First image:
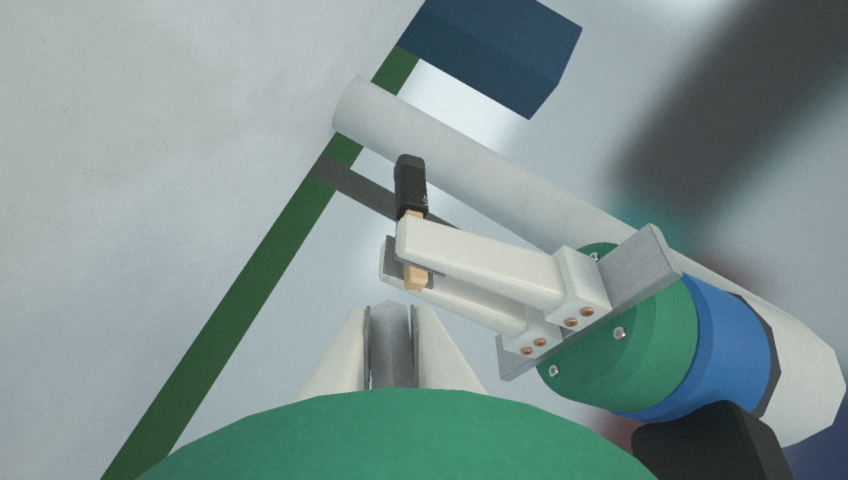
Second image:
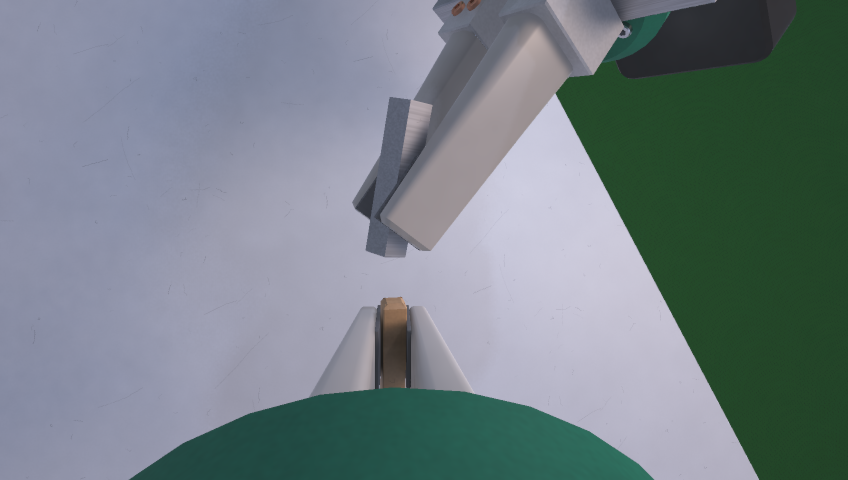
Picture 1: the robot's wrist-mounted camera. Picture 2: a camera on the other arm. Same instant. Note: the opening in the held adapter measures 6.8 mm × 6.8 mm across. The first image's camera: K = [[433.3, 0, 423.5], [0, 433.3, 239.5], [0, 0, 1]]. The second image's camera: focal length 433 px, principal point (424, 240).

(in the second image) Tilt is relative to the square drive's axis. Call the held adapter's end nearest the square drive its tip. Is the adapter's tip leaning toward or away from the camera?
It's leaning toward the camera.

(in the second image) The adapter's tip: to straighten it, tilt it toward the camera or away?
Away, by 2°.

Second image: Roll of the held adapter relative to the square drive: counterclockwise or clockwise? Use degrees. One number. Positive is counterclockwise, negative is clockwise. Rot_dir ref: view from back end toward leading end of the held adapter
18

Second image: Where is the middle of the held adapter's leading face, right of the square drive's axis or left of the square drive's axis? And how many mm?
2.2 mm left

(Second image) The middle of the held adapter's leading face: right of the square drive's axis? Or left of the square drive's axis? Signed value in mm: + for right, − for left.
-2.2

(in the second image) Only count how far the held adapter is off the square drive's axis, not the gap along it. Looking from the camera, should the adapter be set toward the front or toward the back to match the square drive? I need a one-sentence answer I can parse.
It should be set toward the front.

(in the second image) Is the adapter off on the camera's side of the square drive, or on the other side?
the other side

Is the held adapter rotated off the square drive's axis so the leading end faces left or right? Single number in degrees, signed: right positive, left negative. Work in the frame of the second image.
-9

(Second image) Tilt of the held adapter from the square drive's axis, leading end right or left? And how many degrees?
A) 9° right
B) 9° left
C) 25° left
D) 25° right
B

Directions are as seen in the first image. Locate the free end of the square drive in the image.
(416, 287)

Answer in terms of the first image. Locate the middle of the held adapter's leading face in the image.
(388, 312)

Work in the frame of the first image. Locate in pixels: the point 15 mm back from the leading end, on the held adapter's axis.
(391, 354)

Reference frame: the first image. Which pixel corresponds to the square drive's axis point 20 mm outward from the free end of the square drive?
(419, 342)

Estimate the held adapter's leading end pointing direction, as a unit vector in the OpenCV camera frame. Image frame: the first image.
[-0.11, -0.64, 0.76]

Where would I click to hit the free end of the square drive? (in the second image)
(393, 300)

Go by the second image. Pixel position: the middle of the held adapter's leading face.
(386, 251)

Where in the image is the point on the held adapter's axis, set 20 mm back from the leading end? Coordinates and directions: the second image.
(398, 180)

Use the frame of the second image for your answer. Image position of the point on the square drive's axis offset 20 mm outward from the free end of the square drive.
(394, 227)

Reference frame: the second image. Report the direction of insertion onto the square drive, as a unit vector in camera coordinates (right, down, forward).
[-0.03, 0.97, 0.26]

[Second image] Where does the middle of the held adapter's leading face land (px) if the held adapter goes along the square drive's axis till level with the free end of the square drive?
(385, 288)

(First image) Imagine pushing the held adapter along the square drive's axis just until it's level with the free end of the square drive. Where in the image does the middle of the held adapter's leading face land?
(388, 284)
